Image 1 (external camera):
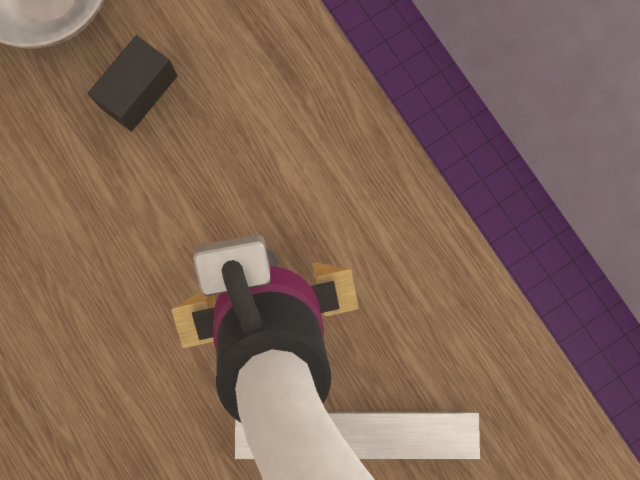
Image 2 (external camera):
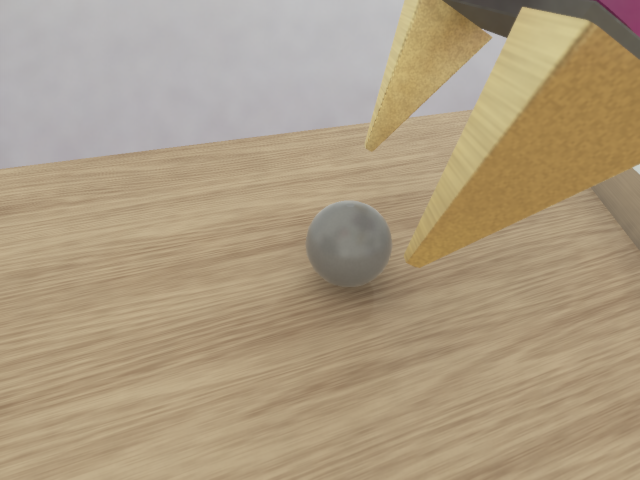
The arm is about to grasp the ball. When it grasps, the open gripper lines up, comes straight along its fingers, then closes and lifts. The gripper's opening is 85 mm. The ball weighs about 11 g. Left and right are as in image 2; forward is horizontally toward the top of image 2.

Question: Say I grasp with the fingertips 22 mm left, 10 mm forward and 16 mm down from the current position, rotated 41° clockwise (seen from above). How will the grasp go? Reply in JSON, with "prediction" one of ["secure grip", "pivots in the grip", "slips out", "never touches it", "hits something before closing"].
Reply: {"prediction": "slips out"}

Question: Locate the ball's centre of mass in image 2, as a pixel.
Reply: (348, 243)
